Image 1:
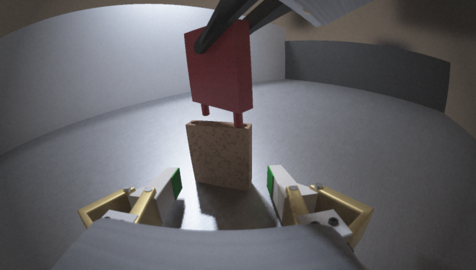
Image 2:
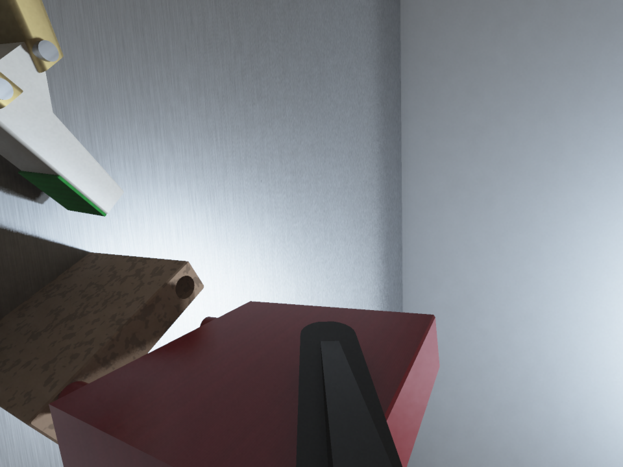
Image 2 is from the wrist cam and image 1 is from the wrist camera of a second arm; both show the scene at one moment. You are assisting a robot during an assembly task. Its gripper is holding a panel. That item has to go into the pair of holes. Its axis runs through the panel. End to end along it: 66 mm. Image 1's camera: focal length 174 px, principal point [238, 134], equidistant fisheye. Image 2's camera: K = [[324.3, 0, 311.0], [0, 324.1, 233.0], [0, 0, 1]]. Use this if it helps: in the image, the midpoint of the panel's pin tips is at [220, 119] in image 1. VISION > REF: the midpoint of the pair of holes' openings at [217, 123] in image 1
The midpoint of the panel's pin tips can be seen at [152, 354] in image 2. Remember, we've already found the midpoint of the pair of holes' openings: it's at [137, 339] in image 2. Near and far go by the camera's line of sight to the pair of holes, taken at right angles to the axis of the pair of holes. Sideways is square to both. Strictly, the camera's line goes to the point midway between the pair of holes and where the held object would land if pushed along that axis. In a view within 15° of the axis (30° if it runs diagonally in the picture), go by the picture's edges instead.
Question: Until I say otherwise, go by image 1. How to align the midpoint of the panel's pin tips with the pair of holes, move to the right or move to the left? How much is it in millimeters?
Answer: 2.6 mm left
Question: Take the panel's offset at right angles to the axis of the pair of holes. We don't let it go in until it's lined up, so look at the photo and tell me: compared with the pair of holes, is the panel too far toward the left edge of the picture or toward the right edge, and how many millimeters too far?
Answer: Toward the right edge, 2.6 mm
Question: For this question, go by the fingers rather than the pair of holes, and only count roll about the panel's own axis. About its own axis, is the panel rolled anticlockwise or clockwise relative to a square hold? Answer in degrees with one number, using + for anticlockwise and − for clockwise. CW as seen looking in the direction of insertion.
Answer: 0
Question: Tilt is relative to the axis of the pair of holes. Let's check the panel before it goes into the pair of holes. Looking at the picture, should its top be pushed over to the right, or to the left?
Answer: Right
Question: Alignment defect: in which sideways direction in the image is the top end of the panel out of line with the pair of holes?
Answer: Left
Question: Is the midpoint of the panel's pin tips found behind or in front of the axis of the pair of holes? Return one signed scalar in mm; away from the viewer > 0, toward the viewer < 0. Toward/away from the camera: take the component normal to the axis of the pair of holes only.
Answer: 5.4
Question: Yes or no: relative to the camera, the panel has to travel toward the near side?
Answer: Yes
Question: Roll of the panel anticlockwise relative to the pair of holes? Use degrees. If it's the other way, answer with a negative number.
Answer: -28
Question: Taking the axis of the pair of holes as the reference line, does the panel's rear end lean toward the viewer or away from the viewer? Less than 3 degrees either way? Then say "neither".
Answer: toward
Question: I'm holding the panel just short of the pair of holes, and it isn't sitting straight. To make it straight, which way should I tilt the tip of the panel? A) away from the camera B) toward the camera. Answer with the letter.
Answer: B
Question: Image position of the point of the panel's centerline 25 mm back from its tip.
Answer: [217, 86]
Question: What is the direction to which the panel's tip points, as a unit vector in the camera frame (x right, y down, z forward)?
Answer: [0.07, 0.88, 0.46]
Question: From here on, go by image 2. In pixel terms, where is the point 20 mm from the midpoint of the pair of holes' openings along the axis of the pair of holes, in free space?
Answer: [193, 355]
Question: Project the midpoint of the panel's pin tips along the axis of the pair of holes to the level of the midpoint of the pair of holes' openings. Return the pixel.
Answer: [149, 354]
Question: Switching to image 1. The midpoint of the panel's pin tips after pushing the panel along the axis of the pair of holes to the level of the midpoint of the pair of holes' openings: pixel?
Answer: [220, 121]
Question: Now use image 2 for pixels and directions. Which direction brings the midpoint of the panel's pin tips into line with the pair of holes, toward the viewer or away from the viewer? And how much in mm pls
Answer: 5.4 mm toward
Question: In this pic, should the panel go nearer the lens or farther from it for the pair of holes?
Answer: Nearer
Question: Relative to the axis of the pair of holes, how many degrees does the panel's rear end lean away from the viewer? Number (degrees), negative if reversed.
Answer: -4
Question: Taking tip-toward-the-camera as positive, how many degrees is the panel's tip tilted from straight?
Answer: -4 degrees
